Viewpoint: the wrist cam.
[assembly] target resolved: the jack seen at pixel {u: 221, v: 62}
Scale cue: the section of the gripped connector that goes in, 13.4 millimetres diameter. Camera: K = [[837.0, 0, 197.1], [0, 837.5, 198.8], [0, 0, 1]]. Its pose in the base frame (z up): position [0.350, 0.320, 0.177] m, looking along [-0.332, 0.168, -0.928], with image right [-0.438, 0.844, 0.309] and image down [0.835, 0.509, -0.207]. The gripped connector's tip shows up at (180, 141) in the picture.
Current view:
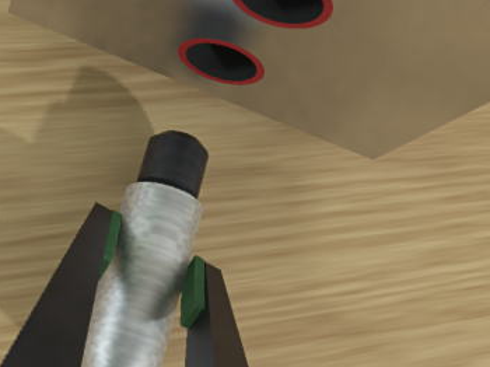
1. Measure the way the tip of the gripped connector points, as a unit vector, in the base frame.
[-0.98, -0.19, -0.08]

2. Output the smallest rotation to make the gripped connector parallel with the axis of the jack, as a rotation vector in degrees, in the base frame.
[-1, 5, 0]

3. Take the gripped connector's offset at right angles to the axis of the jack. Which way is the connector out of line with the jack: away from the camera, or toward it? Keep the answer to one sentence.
It is out of line away from the camera.

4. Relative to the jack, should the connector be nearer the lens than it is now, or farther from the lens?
Nearer

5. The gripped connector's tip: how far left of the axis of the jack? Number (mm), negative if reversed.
+3

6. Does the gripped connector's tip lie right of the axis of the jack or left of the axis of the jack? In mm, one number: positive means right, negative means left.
-3

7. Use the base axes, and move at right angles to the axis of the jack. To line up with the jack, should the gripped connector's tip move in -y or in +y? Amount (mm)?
-y, 2 mm

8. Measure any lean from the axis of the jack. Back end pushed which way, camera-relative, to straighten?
Away from the camera.

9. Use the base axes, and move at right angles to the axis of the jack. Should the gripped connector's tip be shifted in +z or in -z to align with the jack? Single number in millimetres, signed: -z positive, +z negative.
-24

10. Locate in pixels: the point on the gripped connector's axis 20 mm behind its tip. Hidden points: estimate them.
(156, 226)

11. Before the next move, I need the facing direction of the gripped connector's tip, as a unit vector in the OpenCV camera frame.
[0.24, -0.90, 0.37]

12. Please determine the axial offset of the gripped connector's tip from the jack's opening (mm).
9 mm

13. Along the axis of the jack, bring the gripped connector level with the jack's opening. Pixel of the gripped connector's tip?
(191, 105)
